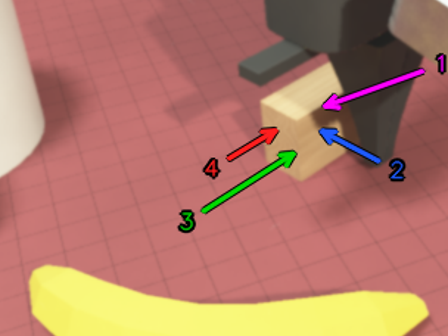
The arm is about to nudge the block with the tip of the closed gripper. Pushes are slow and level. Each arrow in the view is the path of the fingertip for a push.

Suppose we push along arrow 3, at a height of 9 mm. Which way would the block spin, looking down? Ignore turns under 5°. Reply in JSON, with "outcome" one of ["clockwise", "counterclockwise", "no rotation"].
{"outcome": "no rotation"}
